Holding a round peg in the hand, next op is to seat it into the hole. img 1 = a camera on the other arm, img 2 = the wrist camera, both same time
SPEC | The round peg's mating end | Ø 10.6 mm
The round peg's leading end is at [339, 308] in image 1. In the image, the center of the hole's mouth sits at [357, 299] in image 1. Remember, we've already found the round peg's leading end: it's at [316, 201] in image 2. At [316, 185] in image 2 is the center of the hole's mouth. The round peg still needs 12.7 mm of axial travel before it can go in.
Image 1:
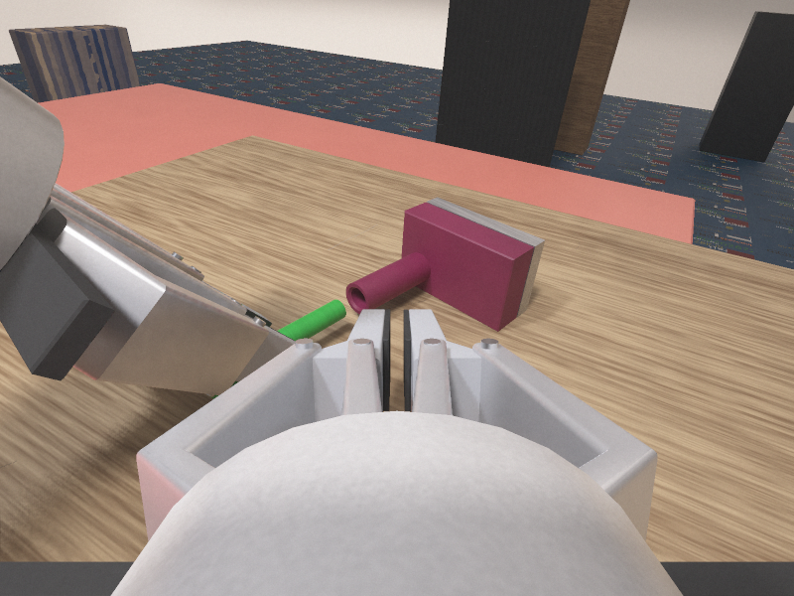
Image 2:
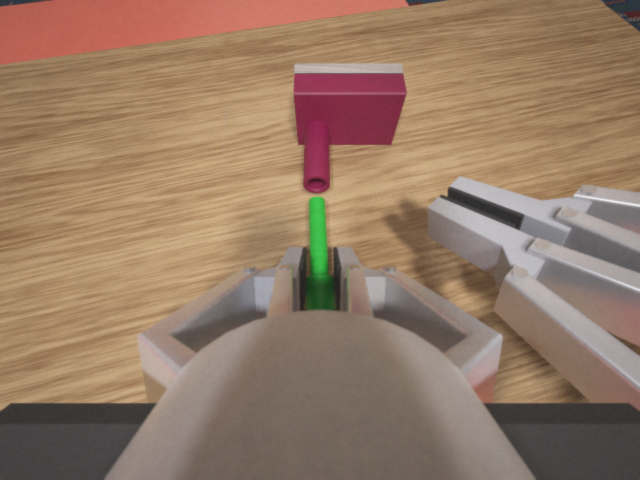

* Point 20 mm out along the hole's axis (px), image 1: [327, 314]
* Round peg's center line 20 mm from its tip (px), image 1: [308, 325]
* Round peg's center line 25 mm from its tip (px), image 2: [318, 235]
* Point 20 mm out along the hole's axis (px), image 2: [316, 210]
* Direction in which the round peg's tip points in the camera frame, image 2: [-0.04, -0.90, 0.44]
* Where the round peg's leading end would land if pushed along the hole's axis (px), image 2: [316, 185]
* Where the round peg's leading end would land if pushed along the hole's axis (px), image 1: [357, 299]
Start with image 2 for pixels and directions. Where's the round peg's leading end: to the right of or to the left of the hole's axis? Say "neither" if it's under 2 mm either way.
neither
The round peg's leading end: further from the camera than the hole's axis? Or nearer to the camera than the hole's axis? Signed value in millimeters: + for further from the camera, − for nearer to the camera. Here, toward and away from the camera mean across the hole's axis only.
0
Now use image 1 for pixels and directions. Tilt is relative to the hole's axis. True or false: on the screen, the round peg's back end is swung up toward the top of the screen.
False
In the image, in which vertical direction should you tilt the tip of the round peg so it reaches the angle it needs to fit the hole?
Down
